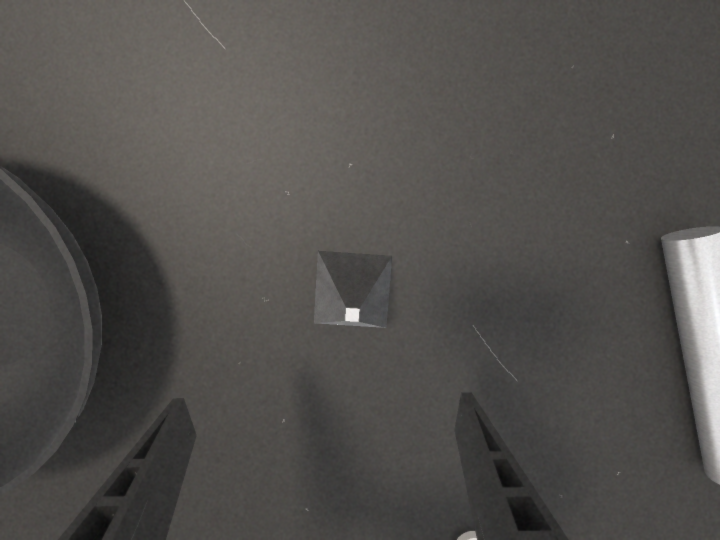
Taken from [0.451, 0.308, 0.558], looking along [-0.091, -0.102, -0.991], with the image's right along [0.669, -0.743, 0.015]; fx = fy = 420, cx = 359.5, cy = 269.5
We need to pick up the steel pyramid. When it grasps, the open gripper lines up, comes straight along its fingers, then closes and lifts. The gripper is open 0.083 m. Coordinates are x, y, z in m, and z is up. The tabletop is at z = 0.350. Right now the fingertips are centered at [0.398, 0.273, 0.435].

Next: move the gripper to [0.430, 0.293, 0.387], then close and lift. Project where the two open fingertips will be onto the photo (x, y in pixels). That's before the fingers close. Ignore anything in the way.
[245, 276] and [446, 273]

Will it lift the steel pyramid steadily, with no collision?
Yes.
